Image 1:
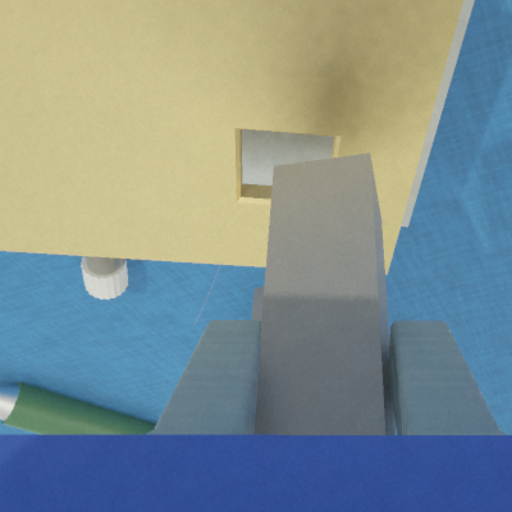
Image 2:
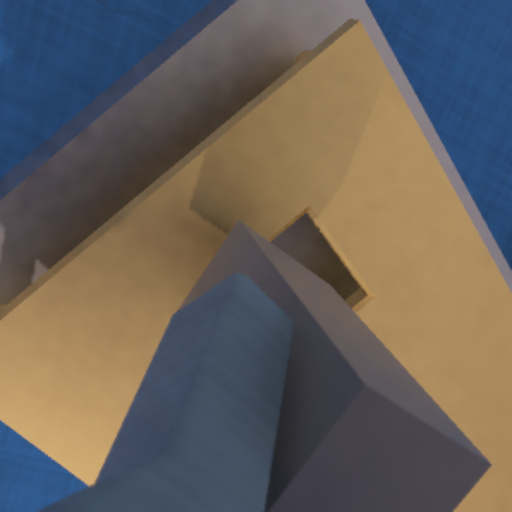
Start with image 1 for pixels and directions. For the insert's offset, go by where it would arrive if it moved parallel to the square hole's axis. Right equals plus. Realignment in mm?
-8.1 mm
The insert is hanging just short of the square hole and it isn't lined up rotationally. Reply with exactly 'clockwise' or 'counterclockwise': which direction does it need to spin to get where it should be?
clockwise
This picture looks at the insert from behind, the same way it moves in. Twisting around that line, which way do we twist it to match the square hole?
Clockwise.
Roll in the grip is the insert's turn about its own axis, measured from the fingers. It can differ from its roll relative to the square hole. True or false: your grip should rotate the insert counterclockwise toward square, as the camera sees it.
False
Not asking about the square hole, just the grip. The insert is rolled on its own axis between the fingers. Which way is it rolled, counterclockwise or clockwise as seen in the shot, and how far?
Counterclockwise, 11°
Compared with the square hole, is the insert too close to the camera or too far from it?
Too close
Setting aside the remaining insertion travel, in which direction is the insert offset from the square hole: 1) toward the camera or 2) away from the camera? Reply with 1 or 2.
1
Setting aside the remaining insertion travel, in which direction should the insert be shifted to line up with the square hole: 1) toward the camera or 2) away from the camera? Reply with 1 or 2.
2
